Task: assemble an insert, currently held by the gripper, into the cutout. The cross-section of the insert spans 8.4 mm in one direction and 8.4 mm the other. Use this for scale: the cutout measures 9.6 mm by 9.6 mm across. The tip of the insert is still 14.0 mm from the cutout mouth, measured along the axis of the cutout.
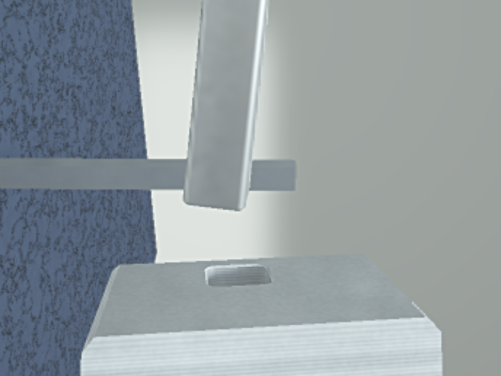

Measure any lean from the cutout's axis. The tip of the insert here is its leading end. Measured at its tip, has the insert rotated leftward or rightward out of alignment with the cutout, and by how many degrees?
Leftward, 6.1°
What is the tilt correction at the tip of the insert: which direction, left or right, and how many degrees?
Right, 6.1°
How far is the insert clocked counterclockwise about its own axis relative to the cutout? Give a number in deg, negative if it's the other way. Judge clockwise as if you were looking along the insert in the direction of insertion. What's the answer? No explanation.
-9.6
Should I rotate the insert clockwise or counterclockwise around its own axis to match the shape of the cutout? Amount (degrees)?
Counterclockwise, 9.6°
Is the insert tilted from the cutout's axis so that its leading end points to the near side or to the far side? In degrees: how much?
Far side, 9.7°
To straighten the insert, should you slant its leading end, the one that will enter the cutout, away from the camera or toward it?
toward
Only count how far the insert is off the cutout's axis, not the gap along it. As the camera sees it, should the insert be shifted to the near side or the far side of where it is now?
the far side
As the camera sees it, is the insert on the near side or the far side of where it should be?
the near side
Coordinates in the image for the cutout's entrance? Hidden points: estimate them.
(238, 274)
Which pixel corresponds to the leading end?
(216, 198)
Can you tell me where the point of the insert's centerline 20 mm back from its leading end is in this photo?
(231, 54)
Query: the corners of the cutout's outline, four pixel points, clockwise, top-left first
(206, 266), (265, 263), (273, 283), (208, 286)
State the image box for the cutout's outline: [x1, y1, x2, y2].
[206, 263, 273, 286]
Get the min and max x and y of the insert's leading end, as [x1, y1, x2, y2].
[185, 185, 245, 211]
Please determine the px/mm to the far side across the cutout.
2.1
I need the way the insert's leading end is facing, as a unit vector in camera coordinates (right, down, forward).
[-0.11, 0.99, 0.08]
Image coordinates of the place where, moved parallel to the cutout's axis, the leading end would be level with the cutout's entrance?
(217, 304)
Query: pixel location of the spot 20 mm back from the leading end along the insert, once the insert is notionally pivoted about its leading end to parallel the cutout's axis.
(216, 52)
